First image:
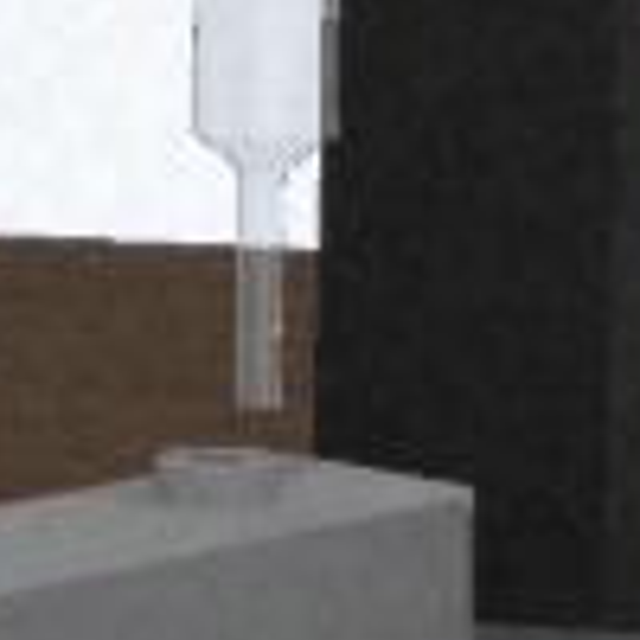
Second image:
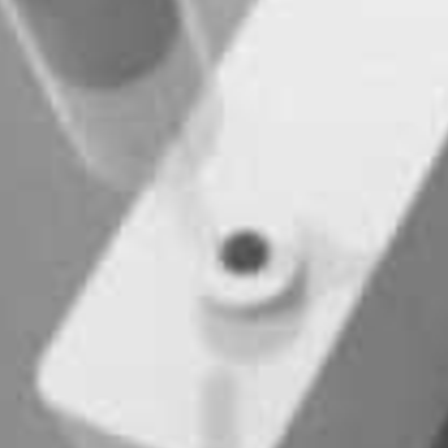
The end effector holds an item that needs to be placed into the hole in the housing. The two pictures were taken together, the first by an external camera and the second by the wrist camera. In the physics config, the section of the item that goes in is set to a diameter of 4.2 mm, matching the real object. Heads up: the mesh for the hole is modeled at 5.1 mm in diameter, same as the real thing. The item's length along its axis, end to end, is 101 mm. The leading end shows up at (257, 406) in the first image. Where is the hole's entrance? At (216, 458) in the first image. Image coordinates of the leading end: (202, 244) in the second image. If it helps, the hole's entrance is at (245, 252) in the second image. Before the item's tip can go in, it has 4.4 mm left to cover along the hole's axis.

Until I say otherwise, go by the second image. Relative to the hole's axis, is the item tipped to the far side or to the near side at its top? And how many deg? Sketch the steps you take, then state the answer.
If it were straight, the item would be seen about 32° from end-on
It's seen about 27° from end-on
Its top leans 32 - 27 = 5° to the near side, so its leading end points to the far side
Answer: Near side, 5°
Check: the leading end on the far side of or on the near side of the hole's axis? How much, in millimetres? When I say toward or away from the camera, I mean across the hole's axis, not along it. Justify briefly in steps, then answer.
The second image: leading end at (202, 244), hole at (245, 252)
The first image: leading end at (257, 406), hole at (216, 458)
Let g be the gap along the axis, d the offset away from the second image's camera, and s the offset to the right in the second image
s ≈ -3.4 mm
In the second image it looks 2.0 mm out along the axis: 0.52 g + 0.85 d + 0.02 s = 2.0
In the first image it looks 4.5 mm out along the axis: 0.98 g - 0.19 d - 0.02 s = 4.5
Solving: g = 4.5 mm, d = -0.3 mm
Answer: Near side, 0.3 mm
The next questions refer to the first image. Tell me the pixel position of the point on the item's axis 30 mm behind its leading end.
(264, 55)
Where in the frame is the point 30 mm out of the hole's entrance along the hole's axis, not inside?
(223, 109)
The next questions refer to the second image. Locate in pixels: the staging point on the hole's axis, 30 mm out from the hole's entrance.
(177, 65)
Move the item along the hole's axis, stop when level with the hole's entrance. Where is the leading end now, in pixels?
(211, 268)
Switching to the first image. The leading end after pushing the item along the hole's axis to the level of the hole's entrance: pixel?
(256, 457)
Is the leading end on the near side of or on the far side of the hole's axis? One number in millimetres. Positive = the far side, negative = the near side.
0.6
